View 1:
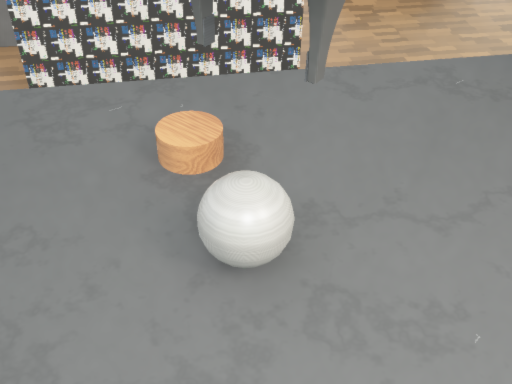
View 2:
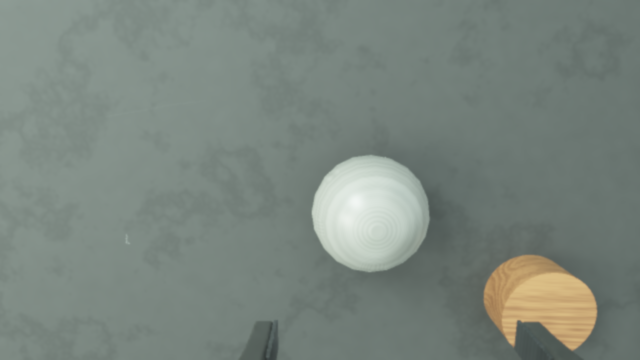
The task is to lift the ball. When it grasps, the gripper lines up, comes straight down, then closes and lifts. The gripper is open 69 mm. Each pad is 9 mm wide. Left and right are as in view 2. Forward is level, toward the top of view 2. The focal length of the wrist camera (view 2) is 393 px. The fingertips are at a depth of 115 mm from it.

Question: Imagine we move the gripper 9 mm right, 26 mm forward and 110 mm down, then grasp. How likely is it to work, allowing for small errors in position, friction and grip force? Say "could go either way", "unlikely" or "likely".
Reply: unlikely
